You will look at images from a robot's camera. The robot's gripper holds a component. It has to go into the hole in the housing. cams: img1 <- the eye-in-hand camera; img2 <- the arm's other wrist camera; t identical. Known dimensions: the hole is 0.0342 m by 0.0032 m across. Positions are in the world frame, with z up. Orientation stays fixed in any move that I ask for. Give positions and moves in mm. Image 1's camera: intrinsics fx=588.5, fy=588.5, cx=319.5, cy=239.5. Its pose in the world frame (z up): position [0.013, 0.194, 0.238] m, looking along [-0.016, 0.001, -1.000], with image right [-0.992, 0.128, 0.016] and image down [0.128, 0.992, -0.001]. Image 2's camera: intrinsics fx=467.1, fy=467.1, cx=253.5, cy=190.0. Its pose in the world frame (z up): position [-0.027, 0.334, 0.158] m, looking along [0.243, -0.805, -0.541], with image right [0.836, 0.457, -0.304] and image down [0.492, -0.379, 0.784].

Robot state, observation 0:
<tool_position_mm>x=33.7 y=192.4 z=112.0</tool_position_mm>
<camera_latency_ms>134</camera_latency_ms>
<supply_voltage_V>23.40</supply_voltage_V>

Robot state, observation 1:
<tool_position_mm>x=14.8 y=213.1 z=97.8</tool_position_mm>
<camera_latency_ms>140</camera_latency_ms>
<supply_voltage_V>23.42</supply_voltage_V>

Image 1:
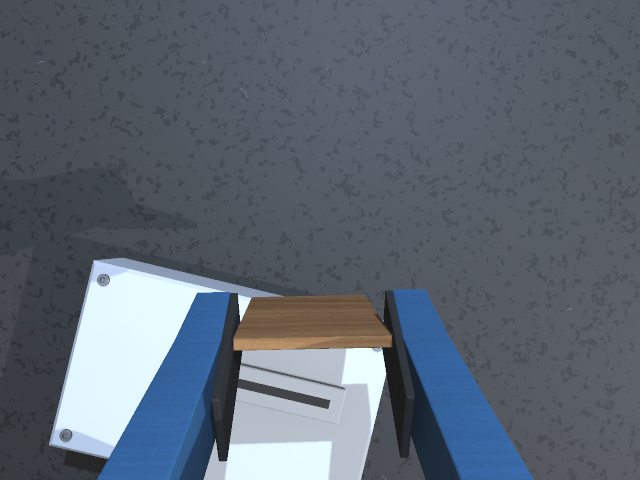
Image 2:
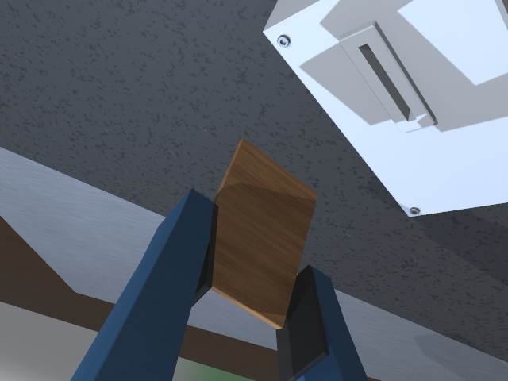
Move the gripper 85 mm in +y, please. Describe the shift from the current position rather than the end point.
x=0.0 y=85.0 z=0.0
